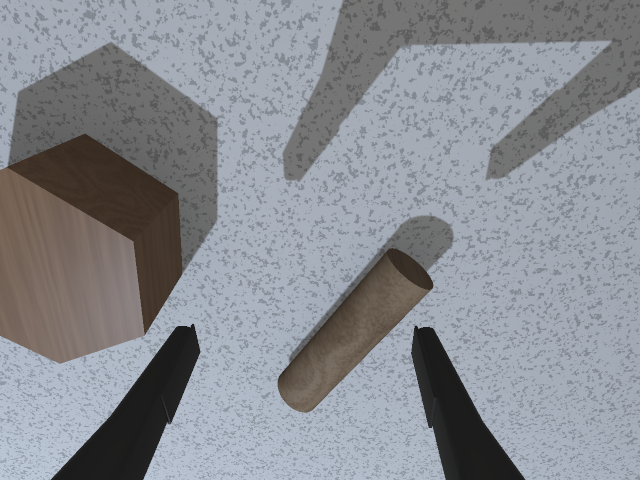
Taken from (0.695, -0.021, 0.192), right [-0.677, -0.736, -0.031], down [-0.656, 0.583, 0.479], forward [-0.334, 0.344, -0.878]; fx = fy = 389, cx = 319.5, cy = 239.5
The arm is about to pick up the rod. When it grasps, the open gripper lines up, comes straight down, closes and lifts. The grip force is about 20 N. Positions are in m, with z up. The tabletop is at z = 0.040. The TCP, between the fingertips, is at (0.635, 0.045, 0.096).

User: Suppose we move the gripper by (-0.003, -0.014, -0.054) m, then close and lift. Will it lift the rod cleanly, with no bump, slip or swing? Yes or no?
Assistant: No

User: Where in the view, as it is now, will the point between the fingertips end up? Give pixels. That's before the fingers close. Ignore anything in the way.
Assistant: (340, 239)

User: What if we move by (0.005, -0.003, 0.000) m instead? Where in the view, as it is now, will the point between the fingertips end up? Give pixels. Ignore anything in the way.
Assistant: (300, 325)

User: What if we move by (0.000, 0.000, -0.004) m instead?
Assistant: (304, 330)
